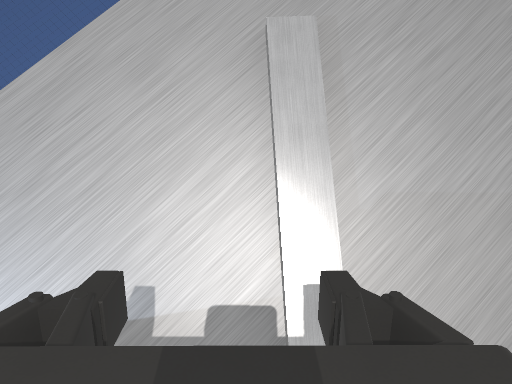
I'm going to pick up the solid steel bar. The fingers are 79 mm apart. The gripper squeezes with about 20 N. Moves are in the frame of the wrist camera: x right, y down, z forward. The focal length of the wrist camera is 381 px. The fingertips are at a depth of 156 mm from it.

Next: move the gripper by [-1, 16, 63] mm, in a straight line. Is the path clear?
No.

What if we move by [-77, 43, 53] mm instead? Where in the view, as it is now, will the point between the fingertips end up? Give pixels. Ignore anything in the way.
[89, 347]

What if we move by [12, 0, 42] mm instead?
[252, 273]
